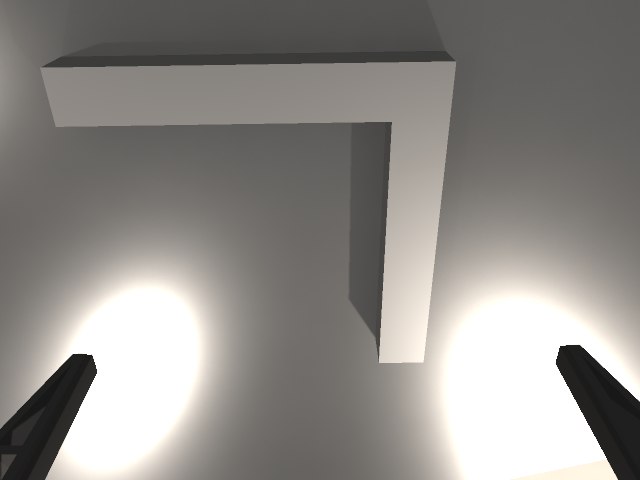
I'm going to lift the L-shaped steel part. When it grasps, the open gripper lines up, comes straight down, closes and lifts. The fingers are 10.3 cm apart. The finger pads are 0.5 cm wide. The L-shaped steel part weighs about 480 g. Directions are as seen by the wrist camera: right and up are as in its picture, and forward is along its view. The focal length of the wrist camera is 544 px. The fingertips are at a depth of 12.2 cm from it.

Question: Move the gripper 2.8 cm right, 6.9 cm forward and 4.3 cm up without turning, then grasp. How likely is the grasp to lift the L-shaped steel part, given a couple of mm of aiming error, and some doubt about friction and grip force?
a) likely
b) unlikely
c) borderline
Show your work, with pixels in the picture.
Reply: Open fingertips: (258, 194) and (552, 188)
Their height above the table: 0.7 cm
Way in: clear.
The fingers overlap it by 0.8 cm from their tips.
Width at the pads: 1.7 cm
Once gripped, the pads press on it head-on.
Weight: about 480 g
Center of mass: (328, 165), 3.1 cm horizontally from the middle of where it's gripped
The pads can hold that.
Answer: a

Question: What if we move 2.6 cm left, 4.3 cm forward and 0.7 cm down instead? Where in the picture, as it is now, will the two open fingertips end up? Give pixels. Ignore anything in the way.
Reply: (68, 353) and (408, 347)

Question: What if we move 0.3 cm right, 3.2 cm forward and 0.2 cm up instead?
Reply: (154, 331) and (518, 324)
